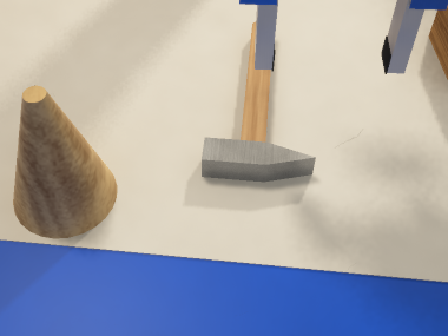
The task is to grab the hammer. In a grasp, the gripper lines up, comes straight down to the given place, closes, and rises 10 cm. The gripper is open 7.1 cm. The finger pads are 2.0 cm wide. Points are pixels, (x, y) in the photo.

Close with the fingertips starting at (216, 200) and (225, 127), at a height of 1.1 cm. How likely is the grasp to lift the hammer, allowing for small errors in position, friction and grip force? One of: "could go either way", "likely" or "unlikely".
likely
